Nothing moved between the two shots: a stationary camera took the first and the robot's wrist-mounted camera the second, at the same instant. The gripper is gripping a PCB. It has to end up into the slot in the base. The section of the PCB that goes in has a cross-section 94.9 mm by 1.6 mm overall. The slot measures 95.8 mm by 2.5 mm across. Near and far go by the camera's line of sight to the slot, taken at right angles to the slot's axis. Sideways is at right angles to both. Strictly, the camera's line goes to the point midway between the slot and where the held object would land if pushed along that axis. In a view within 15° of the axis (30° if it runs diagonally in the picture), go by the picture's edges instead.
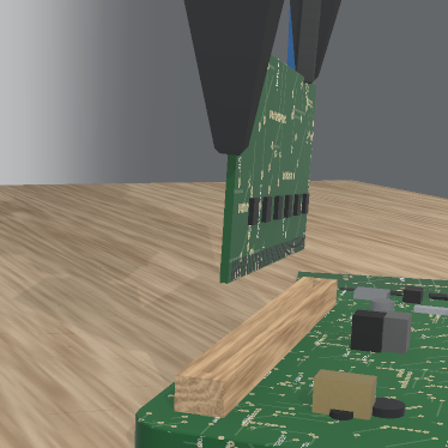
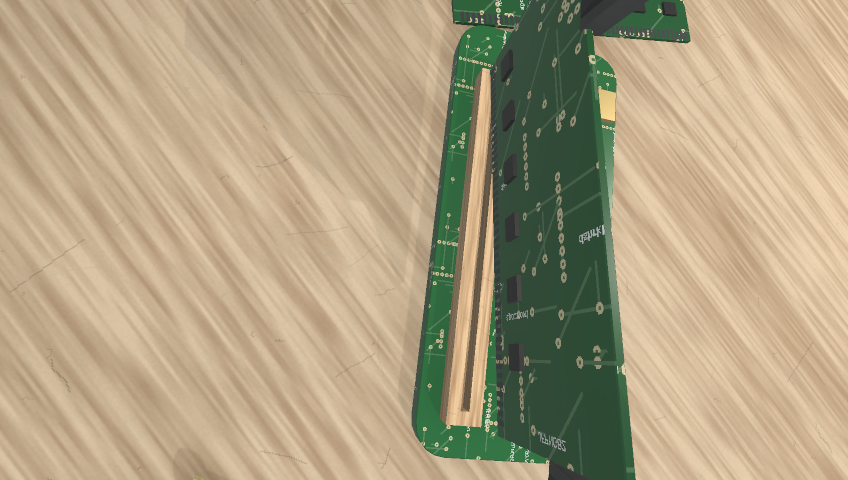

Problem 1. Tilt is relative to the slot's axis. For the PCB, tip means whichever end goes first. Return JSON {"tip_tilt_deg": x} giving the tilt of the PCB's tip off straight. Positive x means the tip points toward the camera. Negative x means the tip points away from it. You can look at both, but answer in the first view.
{"tip_tilt_deg": 5}
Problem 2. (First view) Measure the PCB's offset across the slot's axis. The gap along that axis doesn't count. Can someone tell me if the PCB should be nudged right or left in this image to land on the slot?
It should be nudged right.
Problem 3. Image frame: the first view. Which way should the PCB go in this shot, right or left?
It should go right.
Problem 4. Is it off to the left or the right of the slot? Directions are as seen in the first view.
left
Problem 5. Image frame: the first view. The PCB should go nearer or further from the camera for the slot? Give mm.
Further, 2 mm.
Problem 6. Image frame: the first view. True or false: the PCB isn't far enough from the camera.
True
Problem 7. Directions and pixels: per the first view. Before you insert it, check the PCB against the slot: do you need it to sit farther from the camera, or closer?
Farther
